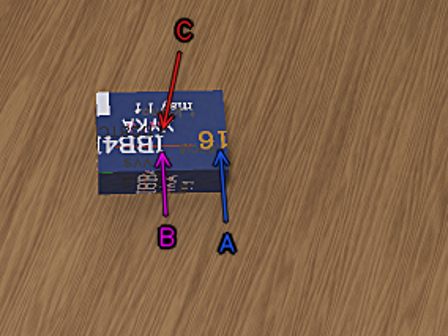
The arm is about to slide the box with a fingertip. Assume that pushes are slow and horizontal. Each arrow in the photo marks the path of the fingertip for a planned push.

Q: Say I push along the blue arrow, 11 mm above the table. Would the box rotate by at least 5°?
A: Yes.
